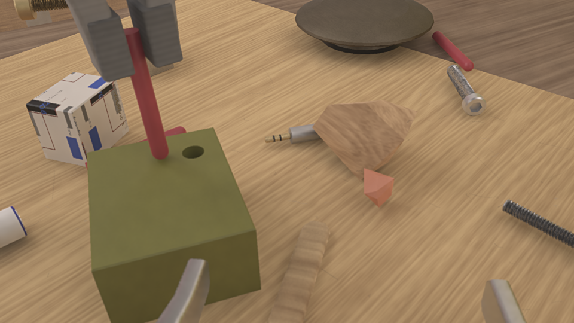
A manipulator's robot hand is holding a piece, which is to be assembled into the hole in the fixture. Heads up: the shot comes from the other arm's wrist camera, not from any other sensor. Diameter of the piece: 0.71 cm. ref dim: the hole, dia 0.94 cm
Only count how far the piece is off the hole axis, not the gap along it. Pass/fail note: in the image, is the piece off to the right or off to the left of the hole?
Off to the left

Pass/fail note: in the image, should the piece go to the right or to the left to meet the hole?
To the right

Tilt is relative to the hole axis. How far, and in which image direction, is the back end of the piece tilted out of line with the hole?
2° to the left
